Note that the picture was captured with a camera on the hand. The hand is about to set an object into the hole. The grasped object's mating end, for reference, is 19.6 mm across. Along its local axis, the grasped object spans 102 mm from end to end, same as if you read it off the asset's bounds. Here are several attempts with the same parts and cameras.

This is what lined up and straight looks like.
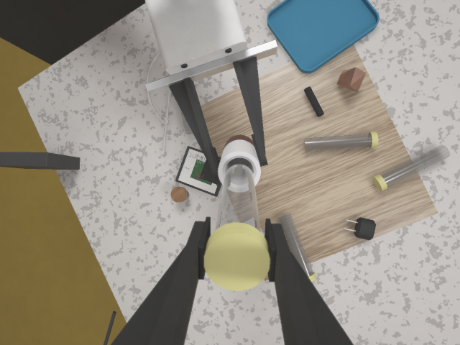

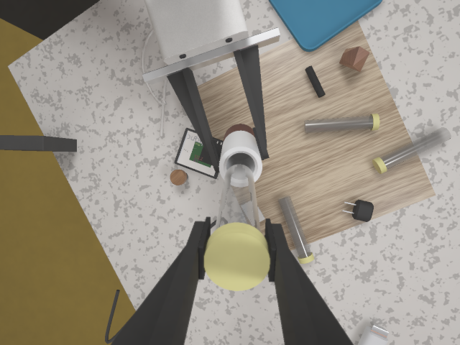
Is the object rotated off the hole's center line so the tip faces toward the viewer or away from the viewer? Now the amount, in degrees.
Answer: Away, 5.3°

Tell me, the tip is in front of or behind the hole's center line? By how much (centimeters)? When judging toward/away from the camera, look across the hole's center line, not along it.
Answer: Behind, 0.27 cm

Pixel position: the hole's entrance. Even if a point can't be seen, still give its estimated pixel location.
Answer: x=240, y=167

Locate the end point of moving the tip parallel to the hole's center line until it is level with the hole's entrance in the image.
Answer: x=239, y=170

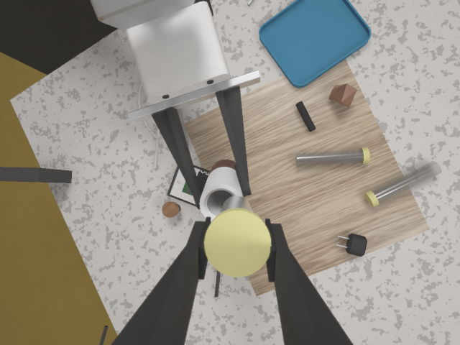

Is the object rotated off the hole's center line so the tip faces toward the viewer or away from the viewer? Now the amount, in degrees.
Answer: Away, 16.4°

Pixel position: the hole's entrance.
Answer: x=221, y=204

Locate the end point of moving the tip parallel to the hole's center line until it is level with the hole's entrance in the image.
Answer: x=236, y=205

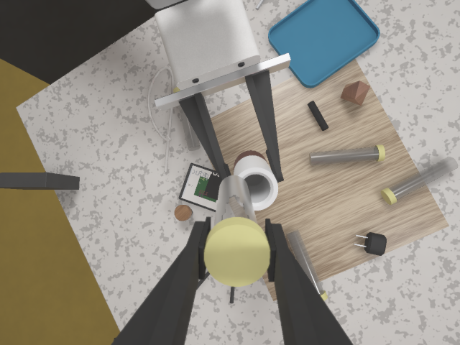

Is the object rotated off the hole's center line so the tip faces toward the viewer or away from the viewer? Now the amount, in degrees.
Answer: Away, 2.8°

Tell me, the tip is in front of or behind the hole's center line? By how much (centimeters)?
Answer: In front, 0.20 cm

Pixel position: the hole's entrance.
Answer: x=255, y=189

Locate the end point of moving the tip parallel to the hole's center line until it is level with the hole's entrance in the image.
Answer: x=233, y=188

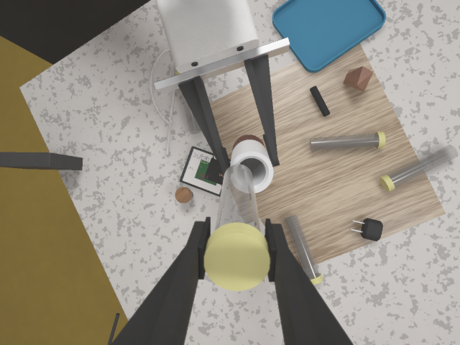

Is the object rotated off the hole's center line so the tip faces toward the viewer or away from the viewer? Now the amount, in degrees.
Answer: 0.0°

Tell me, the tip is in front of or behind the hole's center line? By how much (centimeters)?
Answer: Behind, 0.05 cm

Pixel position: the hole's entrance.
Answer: x=251, y=172

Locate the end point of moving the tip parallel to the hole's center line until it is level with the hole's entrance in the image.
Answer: x=238, y=174

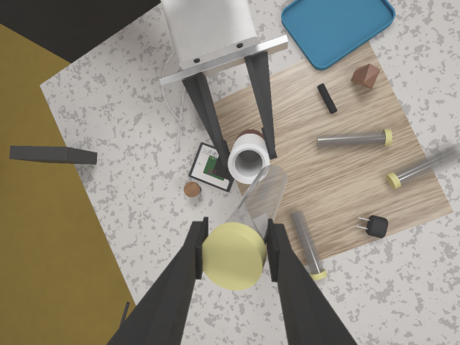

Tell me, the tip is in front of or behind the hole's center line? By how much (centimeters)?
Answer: Behind, 0.46 cm

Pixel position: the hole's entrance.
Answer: x=248, y=164

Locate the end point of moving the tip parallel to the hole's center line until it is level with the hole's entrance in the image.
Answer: x=271, y=169

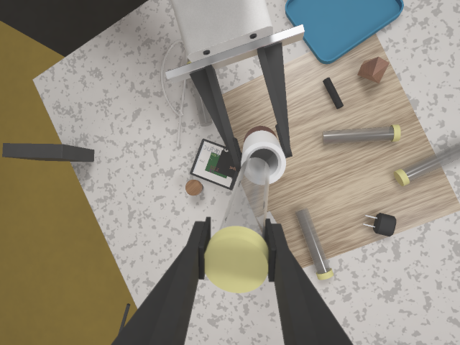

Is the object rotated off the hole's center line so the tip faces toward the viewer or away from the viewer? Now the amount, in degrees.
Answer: Toward, 2.2°

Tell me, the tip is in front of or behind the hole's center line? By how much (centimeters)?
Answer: Behind, 0.23 cm

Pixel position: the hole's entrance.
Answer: x=263, y=163

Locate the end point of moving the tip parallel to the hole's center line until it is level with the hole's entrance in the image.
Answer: x=255, y=167
